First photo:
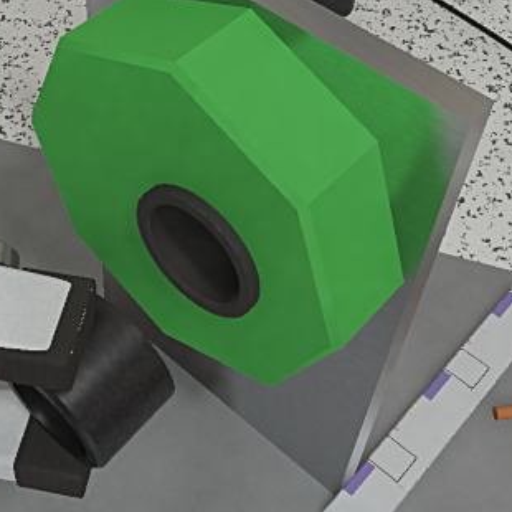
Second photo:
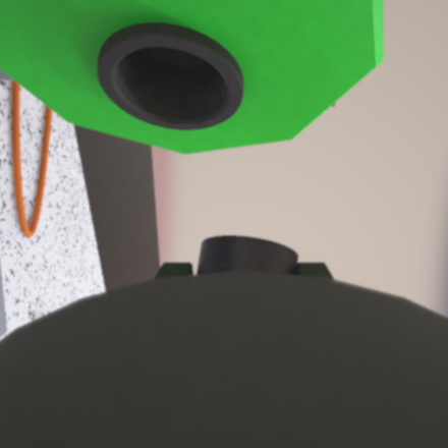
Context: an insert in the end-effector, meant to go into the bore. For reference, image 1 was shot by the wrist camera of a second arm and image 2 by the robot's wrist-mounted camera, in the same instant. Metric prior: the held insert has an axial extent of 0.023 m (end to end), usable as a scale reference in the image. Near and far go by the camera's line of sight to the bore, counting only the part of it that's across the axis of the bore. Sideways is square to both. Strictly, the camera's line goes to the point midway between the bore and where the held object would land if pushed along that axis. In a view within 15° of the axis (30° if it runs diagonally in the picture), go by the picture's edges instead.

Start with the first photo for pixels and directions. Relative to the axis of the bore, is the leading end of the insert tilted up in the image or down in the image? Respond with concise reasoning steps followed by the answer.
Leading end at (121, 342)
20 mm back along its center line: (56, 406)
If it were straight, that would be at (54, 401)
The difference has a component of 4.1 px down in the image
At about 4.74 px/mm, that's 4.1 / 4.74 = 0.9 mm
Its rear end leans asin(0.9 / 20) = 3° that way, so its leading end points up in the image
=> Up
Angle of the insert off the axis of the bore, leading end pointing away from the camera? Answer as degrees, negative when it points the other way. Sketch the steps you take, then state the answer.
If it were straight, the insert would be seen about 69° from end-on
It's seen about 74° from end-on
Its rear end leans 74 - 69 = 5° farther from the camera, so its leading end points closer to the camera
=> -5
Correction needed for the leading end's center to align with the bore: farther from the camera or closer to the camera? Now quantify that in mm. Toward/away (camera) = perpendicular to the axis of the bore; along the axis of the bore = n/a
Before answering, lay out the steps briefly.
The first photo: leading end at (121, 342), bore at (191, 256)
The second photo: leading end at (249, 251), bore at (172, 90)
Let g be the gap along the axis, d the offset away from the first photo's camera, and s the offset downward in the first photo
s ≈ 4.6 mm
In the first photo it looks 24.2 mm out along the axis: 0.89 g + 0.46 d = 24.2
In the second photo it looks 29.0 mm across the axis (right is positive): -0.96 d - 0.27 s = 29.0
Solving: g = 43.5 mm, d = -31.5 mm
=> 31.5 mm farther
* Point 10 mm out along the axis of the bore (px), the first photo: (166, 278)
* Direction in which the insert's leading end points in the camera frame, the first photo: [0.68, -0.59, 0.43]
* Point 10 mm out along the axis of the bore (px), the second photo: (169, 121)
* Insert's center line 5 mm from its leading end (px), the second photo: (247, 266)
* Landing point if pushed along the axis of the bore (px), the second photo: (255, 129)
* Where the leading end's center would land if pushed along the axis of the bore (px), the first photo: (247, 231)
